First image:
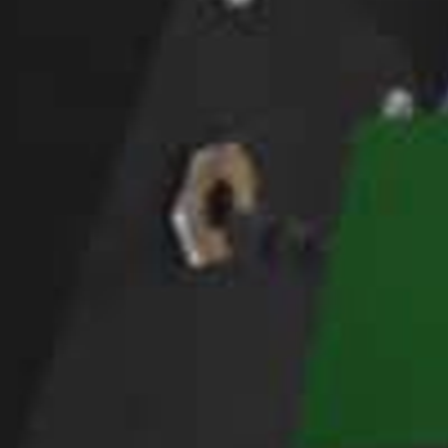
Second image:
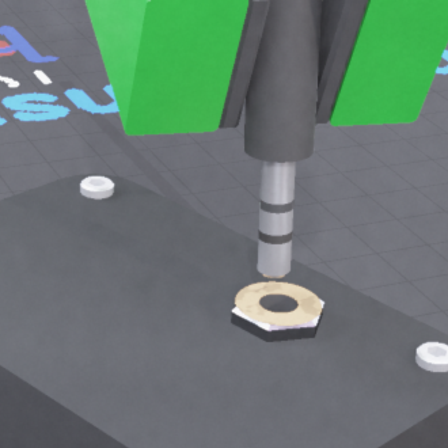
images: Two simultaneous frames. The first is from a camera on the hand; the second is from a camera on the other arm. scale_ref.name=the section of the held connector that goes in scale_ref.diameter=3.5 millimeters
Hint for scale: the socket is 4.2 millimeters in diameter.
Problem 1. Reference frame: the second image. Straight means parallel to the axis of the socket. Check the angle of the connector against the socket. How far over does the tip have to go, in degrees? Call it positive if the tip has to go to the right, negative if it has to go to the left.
-3°
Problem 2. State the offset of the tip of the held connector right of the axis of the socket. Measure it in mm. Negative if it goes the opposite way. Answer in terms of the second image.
-1
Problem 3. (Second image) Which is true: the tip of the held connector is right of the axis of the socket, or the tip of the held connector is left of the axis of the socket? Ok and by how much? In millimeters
1 mm left
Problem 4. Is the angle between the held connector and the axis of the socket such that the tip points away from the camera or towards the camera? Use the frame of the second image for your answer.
towards
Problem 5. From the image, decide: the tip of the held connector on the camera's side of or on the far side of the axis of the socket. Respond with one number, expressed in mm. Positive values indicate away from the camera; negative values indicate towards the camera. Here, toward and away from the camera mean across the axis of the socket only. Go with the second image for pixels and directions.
2
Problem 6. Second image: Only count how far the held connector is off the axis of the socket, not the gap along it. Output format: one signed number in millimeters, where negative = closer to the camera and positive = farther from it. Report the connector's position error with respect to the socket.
2
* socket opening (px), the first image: (219, 204)
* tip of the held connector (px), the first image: (232, 228)
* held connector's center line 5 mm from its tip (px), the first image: (284, 243)
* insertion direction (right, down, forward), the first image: [-0.90, -0.15, 0.41]
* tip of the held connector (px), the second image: (273, 273)
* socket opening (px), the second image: (278, 303)
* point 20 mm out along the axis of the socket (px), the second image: (296, 128)
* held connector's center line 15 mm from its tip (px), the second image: (279, 140)
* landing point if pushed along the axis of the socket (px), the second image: (271, 294)
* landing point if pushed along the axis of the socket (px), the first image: (205, 222)
